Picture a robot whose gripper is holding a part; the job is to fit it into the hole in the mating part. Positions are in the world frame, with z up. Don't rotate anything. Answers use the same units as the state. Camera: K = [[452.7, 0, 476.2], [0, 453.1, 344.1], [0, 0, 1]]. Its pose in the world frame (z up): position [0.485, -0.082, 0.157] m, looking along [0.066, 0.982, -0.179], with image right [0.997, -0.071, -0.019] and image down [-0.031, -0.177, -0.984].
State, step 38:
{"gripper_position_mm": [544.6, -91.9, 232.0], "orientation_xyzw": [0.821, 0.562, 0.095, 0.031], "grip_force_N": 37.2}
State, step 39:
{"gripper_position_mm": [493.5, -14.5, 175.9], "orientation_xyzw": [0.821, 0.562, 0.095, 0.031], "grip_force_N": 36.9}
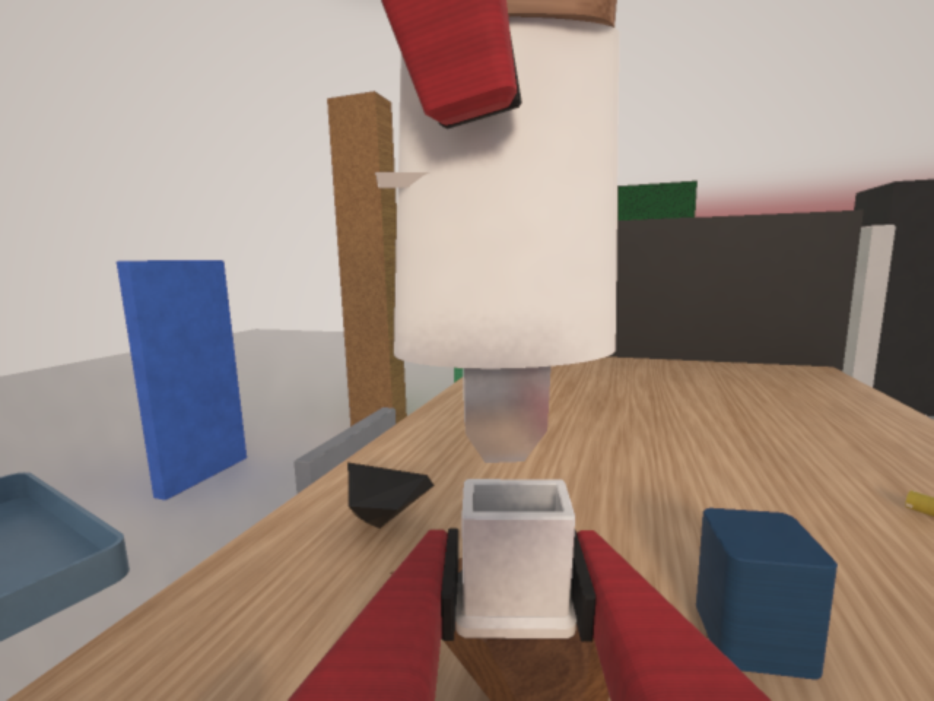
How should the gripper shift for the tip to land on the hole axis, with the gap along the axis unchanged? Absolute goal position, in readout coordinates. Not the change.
[495.8, -15.6, 175.8]
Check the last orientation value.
[0.821, 0.562, 0.095, 0.031]
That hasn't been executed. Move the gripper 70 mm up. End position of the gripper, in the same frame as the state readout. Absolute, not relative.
[493.5, -14.5, 245.9]
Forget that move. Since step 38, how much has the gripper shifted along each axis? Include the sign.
[-51.1, 77.4, -56.1]
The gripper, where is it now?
[493.5, -14.5, 175.9]
